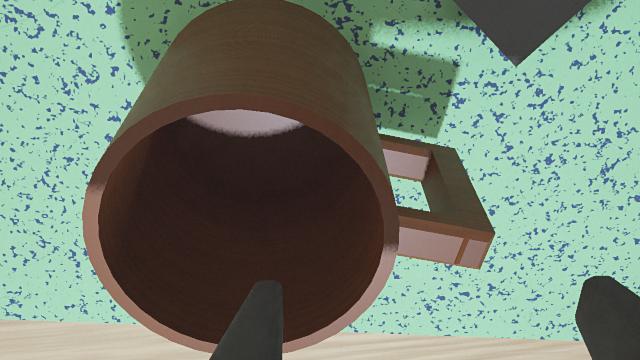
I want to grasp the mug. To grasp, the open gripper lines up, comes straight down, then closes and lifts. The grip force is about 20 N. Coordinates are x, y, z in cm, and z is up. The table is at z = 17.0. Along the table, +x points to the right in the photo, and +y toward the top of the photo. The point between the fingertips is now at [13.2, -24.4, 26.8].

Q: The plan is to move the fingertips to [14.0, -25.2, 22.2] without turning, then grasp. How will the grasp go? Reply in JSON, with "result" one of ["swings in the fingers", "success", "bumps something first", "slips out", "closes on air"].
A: {"result": "success"}

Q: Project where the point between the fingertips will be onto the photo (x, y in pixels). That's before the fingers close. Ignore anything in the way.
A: [427, 216]
